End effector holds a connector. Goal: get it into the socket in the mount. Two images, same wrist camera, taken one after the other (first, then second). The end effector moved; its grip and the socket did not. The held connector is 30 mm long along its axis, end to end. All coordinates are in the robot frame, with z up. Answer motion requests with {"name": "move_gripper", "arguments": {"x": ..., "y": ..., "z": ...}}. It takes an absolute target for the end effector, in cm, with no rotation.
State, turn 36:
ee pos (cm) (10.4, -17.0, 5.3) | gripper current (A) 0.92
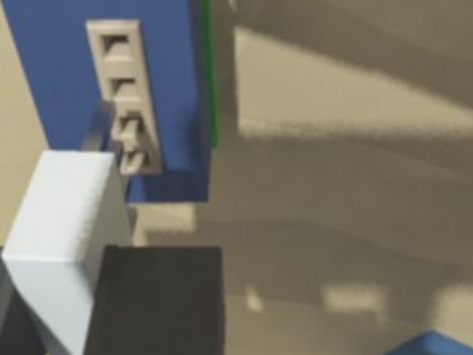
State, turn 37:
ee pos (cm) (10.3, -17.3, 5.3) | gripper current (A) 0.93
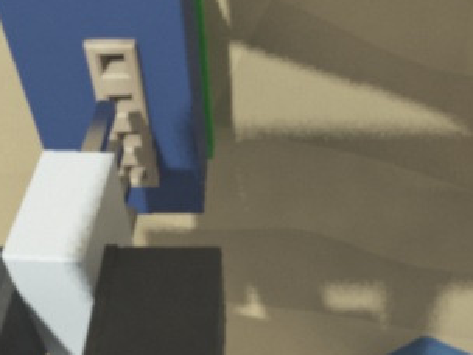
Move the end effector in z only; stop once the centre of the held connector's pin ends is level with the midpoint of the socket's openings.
{"name": "move_gripper", "arguments": {"x": 10.3, "y": -17.3, "z": 4.6}}

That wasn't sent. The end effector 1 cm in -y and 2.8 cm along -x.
{"name": "move_gripper", "arguments": {"x": 7.5, "y": -18.3, "z": 5.3}}

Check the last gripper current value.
0.93 A

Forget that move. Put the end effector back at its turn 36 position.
{"name": "move_gripper", "arguments": {"x": 10.4, "y": -17.0, "z": 5.3}}
